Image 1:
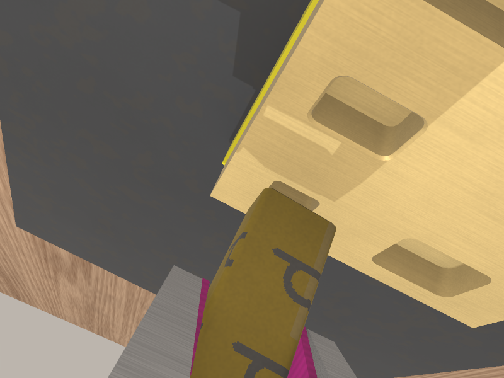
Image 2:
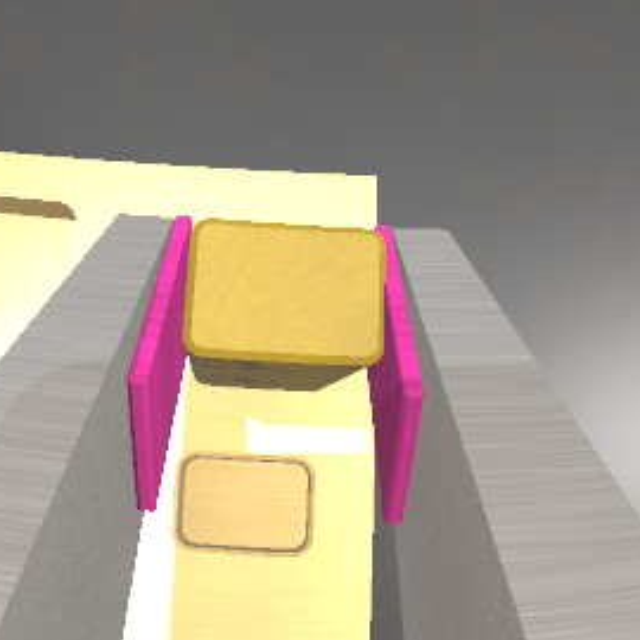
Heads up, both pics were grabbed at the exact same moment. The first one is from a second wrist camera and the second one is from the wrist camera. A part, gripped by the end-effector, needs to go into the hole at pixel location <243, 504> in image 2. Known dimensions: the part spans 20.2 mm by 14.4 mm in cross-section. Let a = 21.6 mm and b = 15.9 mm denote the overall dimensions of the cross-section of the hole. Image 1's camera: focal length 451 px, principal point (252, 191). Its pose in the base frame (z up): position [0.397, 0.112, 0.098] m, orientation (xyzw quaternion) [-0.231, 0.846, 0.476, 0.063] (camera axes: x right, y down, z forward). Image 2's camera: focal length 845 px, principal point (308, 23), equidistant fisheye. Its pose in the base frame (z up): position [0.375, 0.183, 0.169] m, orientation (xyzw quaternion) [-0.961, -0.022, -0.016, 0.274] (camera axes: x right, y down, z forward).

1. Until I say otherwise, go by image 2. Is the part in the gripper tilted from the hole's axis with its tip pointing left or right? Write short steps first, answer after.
Tip at (261, 343)
30 mm back along its center line: (275, 316)
If it were straight, that would be at (259, 300)
The difference has a component of 16.2 px right
At about 8.36 px/mm, that's 16.2 / 8.36 = 1.9 mm
Its rear end leans asin(1.9 / 30) = 4° that way, so its tip points left
Final answer: left

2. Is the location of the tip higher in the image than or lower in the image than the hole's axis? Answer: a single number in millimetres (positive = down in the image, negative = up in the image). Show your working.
Tip at (261, 343), hole at (243, 504)
Gap along the axis ≈ 15.0 mm
Pushed straight in, it lands at (262, 358)
Its miss has a component of 146.8 px up in the image
Scale that way ≈ 5.78 px/mm
Offset = 146.8 / 5.78 = 25.4 mm
Final answer: -25.4

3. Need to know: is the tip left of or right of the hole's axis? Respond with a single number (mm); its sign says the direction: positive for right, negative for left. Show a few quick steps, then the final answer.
Tip at (261, 343), hole at (243, 504)
Gap along the axis ≈ 15.0 mm
Pushed straight in, it lands at (262, 358)
Its miss has a component of 17.0 px right
Scale that way ≈ 6.02 px/mm
Offset = 17.0 / 6.02 = 2.8 mm
Final answer: 2.8

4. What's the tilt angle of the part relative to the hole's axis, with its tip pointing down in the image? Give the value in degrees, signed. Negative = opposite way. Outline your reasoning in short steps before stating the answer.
Tip at (261, 343)
30 mm back along its center line: (275, 316)
If it were straight, that would be at (259, 300)
The difference has a component of 14.8 px down in the image
At about 8.02 px/mm, that's 14.8 / 8.02 = 1.8 mm
Its rear end leans asin(1.8 / 30) = 3° that way, so its tip points up in the image
Final answer: -3

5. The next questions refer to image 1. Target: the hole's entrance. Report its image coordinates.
(364, 121)

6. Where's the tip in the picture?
(291, 217)

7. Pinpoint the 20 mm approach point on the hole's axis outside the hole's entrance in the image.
(345, 191)

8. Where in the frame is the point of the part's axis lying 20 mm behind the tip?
(263, 284)

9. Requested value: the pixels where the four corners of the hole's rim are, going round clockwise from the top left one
(340, 74), (429, 124), (385, 161), (306, 119)

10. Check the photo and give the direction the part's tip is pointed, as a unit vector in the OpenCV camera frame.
[0.37, -0.72, 0.59]

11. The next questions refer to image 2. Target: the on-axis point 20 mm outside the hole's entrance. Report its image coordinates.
(238, 506)

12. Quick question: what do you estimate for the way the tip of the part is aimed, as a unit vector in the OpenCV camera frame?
[-0.11, 0.47, 0.88]

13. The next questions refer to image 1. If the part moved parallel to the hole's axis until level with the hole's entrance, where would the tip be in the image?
(307, 172)

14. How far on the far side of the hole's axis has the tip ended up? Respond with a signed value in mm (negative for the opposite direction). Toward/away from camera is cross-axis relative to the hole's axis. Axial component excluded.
23.7

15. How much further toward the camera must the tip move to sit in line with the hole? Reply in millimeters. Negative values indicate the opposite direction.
23.7
